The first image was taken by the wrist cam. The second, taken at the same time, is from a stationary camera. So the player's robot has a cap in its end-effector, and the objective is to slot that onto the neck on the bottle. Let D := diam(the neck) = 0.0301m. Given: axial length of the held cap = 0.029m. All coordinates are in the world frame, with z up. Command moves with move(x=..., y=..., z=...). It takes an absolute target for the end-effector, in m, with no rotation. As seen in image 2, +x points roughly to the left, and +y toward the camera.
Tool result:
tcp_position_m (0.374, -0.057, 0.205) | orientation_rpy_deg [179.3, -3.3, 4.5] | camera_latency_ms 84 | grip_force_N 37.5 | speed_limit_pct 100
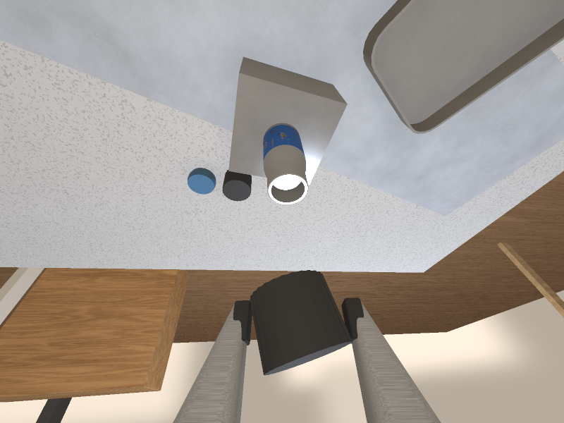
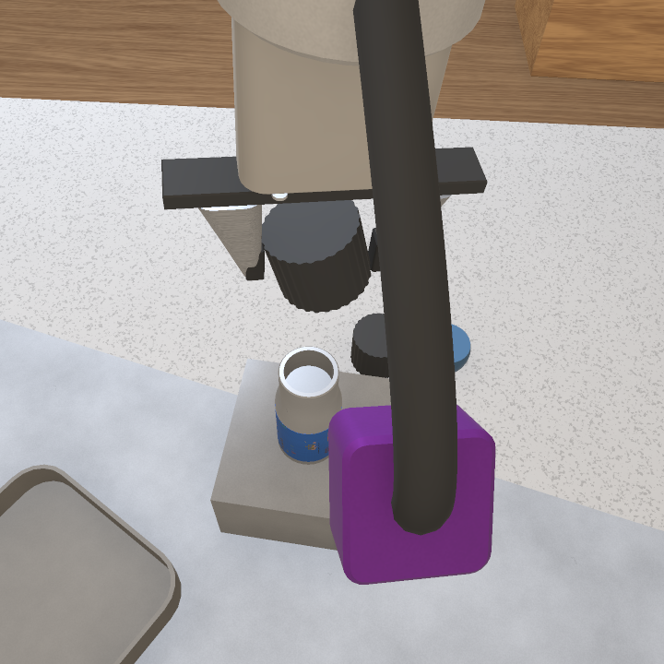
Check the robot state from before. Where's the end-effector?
(0.374, -0.057, 0.205)
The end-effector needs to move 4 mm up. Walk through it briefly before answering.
Now at (0.374, -0.057, 0.205)
Move by (0.000, 0.000, 0.004)
x: 0.374 + 0.000 = 0.374
y: -0.057 + 0.000 = -0.057
z: 0.205 + 0.004 = 0.209
=> move(x=0.374, y=-0.057, z=0.209)
